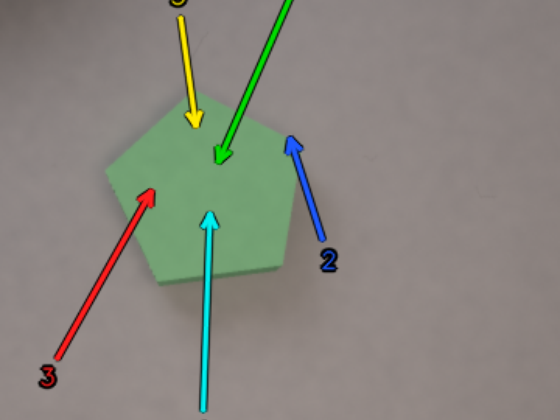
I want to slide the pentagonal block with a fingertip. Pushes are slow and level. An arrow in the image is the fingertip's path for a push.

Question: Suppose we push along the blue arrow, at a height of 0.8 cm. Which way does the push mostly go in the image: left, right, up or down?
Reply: up

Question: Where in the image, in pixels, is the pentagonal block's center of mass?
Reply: (207, 194)

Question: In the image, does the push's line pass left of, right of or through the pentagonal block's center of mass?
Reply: Right of it

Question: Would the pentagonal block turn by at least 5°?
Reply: Yes
